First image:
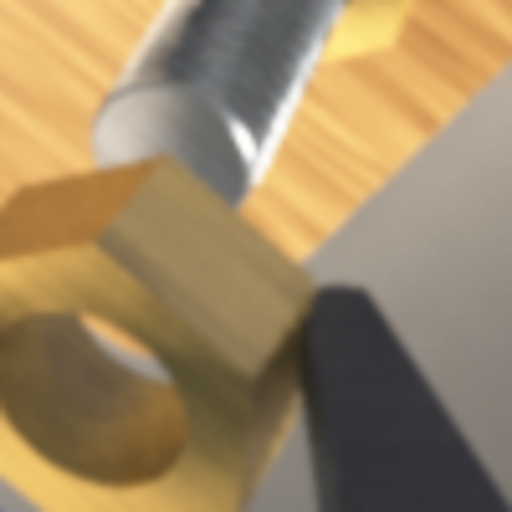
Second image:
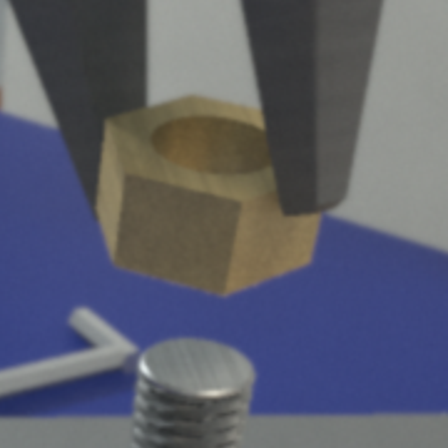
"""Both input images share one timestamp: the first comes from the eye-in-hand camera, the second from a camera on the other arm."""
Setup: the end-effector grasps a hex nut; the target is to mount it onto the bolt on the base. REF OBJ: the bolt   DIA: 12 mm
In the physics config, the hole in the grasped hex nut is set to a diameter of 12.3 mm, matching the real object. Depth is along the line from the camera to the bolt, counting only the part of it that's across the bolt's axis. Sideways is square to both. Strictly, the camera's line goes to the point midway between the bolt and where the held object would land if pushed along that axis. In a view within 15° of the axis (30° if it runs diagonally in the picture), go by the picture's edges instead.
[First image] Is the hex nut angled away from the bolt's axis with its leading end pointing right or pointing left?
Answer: Right

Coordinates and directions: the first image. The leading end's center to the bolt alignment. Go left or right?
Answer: Left

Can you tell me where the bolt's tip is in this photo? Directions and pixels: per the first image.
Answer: (170,158)

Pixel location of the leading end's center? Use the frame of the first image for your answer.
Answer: (160,302)

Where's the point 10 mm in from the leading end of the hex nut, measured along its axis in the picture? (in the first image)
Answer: (87,400)

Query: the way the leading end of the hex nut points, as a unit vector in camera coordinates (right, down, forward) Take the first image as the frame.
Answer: [0.34, -0.52, 0.78]

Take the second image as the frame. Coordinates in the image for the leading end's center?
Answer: (199,237)

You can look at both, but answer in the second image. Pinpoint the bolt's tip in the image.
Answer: (196,364)

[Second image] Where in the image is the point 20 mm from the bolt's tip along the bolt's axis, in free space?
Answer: (223,180)

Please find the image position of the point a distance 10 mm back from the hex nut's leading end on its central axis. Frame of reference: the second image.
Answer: (215,146)

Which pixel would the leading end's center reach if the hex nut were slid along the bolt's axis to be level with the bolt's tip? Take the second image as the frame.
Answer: (184,346)

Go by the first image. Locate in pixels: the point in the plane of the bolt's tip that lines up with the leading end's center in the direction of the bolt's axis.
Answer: (220,188)

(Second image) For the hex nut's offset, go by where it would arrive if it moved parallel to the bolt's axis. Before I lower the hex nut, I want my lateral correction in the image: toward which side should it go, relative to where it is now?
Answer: The right.
